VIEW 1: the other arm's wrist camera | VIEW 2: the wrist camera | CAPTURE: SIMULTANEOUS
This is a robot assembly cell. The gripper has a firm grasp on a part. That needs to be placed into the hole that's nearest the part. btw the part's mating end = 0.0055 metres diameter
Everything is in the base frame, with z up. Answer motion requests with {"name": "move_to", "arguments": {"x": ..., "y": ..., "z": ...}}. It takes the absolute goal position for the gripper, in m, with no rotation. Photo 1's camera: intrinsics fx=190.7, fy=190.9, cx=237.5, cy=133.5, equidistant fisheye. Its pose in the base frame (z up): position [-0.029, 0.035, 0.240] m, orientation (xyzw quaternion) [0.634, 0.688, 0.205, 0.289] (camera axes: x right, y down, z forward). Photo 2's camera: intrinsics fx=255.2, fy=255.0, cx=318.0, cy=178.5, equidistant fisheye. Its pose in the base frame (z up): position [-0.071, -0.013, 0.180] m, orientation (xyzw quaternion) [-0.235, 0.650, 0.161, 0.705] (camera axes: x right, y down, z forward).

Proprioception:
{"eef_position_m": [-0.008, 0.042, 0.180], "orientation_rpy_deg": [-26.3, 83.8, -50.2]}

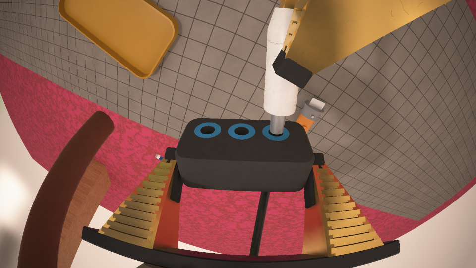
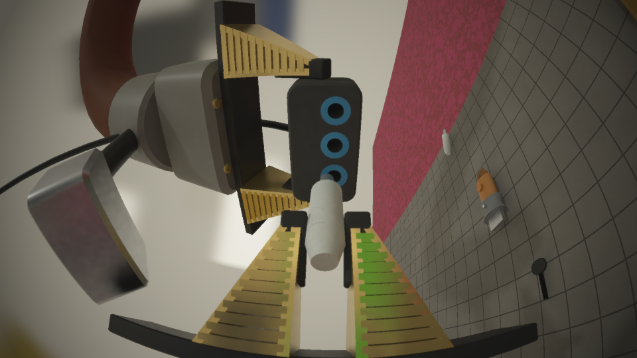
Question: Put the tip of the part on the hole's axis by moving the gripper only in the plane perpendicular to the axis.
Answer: {"name": "move_to", "arguments": {"x": -0.008, "y": 0.042, "z": 0.177}}

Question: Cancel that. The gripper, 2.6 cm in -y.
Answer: {"name": "move_to", "arguments": {"x": -0.008, "y": 0.016, "z": 0.180}}
